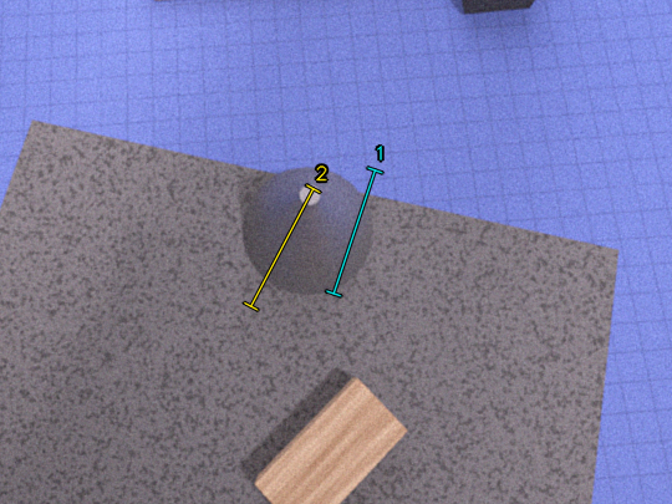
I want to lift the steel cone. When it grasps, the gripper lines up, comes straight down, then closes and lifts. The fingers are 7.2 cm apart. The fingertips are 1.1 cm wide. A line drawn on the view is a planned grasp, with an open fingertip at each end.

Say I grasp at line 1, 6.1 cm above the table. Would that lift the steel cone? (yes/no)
no
